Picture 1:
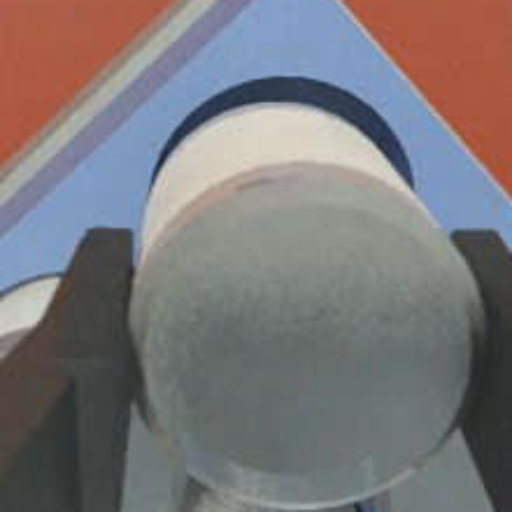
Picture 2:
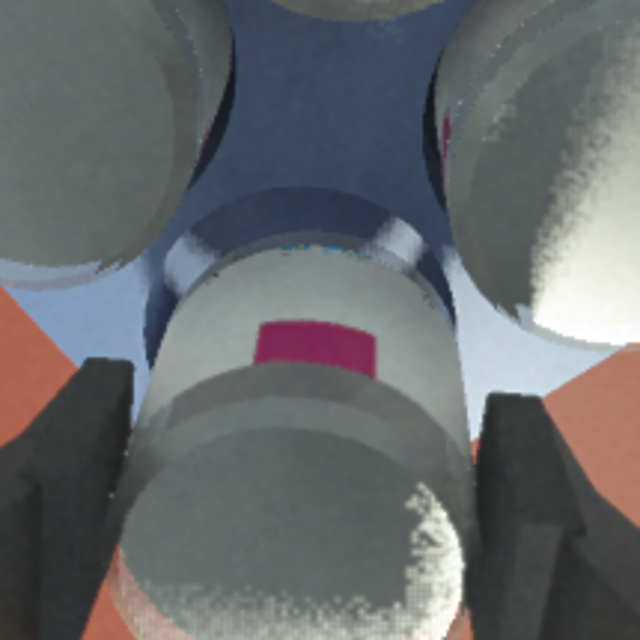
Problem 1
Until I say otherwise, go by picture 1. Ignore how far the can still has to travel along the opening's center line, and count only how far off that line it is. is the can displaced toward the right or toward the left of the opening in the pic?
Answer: toward the left
